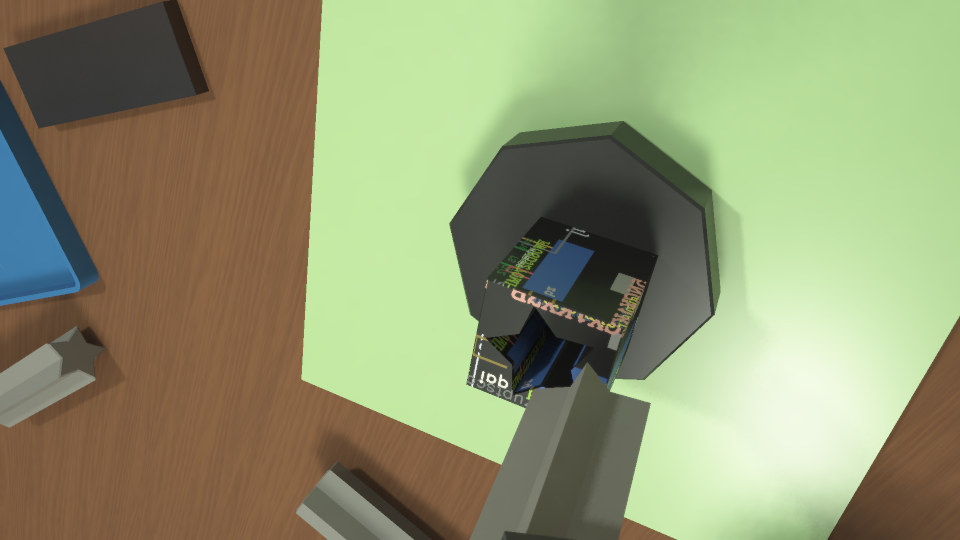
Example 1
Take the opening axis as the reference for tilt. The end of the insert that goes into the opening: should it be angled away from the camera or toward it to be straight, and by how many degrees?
Away from the camera, 6°
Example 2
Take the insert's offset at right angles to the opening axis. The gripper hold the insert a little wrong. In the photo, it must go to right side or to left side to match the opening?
Left side
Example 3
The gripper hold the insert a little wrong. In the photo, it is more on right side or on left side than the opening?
Right side
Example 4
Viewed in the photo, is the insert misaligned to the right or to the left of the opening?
Right
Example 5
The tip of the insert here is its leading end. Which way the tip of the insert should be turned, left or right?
It should be turned to the right.
